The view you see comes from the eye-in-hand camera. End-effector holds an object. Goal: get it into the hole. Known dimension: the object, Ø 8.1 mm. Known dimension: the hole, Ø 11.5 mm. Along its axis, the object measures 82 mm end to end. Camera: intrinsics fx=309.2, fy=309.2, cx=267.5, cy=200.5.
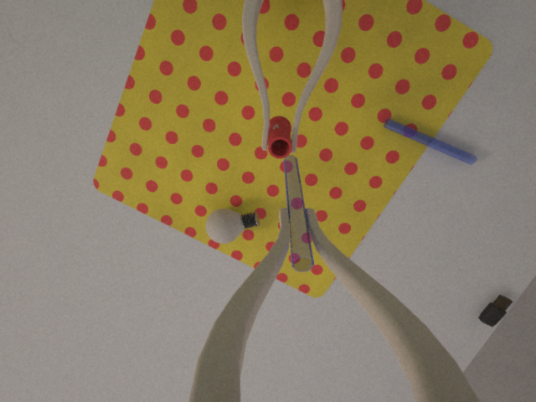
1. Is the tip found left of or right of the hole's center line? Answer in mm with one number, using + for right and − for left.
5.6
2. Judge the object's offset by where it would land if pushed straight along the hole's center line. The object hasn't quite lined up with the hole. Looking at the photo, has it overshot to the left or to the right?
It has overshot to the right.
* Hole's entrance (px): (280,148)
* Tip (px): (290,161)
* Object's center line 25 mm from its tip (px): (293,183)
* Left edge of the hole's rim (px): (270,149)
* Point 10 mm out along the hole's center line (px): (280,155)
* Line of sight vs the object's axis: 27°
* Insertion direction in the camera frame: [0.01, -0.56, 0.83]
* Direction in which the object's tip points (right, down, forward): [0.01, -0.56, 0.83]
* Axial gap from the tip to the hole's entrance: 18.3 mm
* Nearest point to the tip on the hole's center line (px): (280,161)
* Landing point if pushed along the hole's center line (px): (289,147)
